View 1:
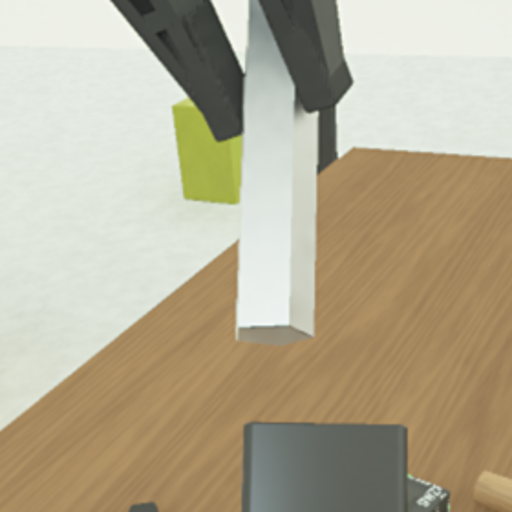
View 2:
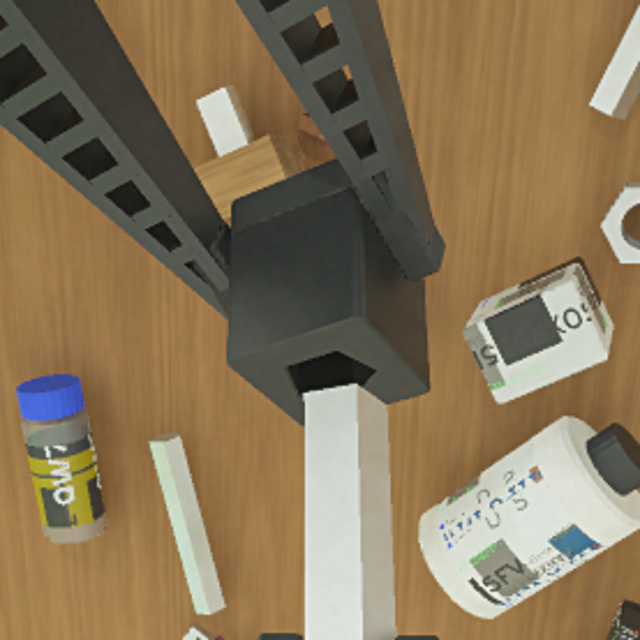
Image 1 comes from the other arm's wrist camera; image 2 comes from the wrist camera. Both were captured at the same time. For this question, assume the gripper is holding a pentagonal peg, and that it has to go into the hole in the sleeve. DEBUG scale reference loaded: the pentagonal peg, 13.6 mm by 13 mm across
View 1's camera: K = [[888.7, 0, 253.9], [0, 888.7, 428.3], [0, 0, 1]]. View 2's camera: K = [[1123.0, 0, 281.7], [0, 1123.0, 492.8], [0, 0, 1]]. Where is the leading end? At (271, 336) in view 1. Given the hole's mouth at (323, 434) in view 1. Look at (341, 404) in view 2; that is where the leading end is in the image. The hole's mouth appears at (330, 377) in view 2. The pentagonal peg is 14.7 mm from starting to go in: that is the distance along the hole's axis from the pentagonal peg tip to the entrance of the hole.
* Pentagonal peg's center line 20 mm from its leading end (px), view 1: (274, 223)
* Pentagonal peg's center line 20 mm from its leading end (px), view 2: (343, 520)
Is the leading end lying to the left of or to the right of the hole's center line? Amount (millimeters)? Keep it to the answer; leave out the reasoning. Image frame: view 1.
Left, 9.4 mm
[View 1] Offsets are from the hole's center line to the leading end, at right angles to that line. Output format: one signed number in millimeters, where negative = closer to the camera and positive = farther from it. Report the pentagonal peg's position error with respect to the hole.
-13.2
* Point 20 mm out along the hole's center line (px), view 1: (325, 327)
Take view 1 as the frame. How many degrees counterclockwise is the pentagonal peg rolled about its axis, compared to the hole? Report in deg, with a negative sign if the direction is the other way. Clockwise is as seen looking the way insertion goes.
-11
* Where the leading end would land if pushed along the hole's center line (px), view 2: (340, 326)
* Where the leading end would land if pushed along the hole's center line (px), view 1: (269, 422)
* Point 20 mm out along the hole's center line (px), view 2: (331, 479)
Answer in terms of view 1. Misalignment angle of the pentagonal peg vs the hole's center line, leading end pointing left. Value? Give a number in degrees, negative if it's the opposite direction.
0
